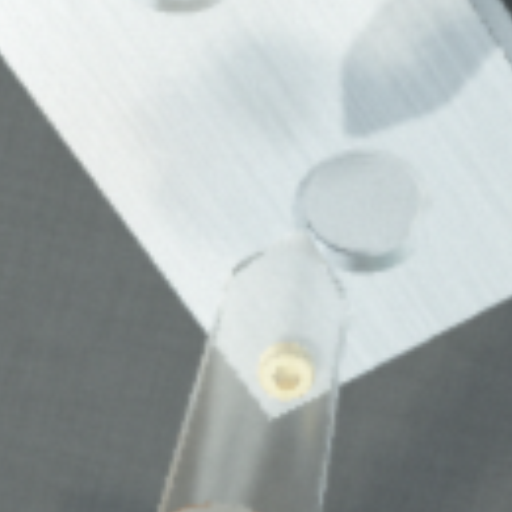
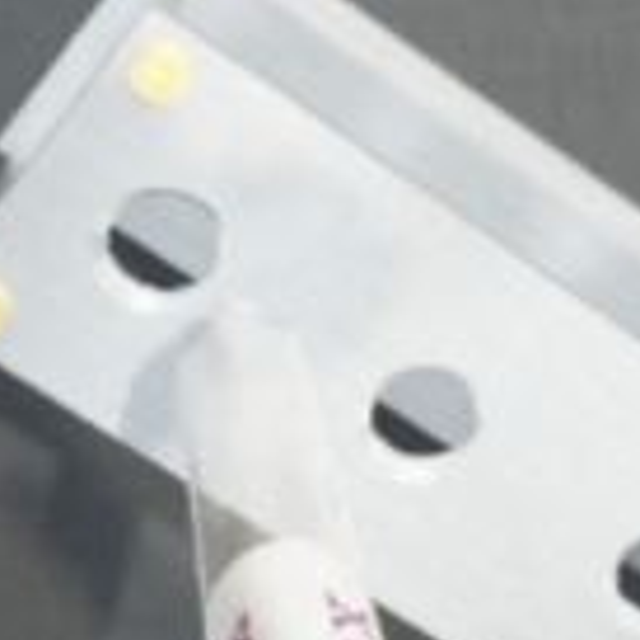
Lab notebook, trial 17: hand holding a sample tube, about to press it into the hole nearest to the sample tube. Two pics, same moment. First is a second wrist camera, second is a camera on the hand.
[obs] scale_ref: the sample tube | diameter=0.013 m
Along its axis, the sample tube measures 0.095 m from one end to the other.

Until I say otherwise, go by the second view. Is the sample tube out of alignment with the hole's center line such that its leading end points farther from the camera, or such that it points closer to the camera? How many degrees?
5 degrees farther
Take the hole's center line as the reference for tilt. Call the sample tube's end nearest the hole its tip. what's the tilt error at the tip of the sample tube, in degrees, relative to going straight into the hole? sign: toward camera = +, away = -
-5°
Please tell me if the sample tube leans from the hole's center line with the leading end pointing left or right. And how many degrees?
8 degrees left
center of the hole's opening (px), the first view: (363, 211)
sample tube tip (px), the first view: (298, 243)
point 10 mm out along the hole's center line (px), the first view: (371, 260)
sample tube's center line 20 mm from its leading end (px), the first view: (273, 357)
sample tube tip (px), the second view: (229, 313)
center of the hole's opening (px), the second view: (161, 251)
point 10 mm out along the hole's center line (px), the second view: (151, 298)
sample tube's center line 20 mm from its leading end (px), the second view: (249, 416)
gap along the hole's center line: 1.2 cm
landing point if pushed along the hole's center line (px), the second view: (236, 254)
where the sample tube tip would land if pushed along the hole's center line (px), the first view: (293, 184)
